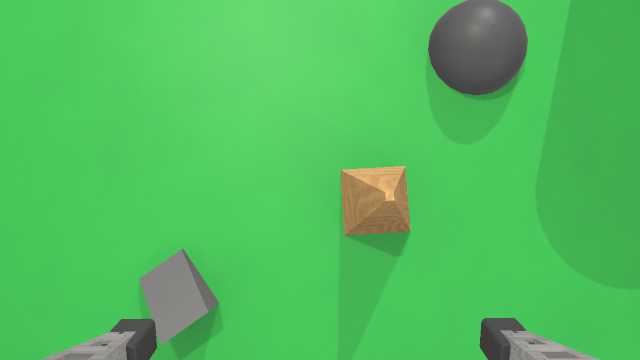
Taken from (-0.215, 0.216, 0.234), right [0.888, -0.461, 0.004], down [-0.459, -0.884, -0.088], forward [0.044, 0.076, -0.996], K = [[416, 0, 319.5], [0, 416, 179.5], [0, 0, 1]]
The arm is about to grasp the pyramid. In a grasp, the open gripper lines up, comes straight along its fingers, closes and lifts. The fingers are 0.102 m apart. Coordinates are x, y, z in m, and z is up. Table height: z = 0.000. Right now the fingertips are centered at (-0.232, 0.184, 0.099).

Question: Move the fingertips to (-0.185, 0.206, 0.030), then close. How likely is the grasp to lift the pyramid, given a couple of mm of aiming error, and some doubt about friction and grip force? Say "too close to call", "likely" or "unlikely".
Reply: likely
